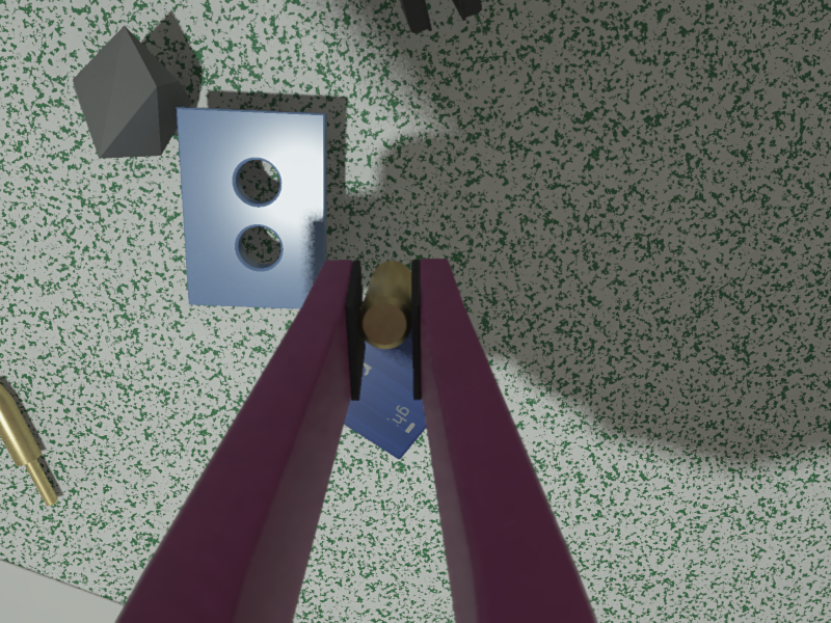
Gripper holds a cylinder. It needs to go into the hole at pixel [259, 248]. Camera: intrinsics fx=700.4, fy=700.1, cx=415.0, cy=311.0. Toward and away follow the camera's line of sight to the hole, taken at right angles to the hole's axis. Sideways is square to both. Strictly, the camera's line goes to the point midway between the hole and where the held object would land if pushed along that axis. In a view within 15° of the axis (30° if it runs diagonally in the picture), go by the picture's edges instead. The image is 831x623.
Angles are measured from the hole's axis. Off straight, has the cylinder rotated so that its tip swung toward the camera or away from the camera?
Away from the camera
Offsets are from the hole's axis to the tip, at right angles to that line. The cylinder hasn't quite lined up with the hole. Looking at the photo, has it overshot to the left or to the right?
It has overshot to the right.
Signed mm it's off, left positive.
-36.0 mm
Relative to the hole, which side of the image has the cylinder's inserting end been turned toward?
Right
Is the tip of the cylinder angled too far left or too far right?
Too far right
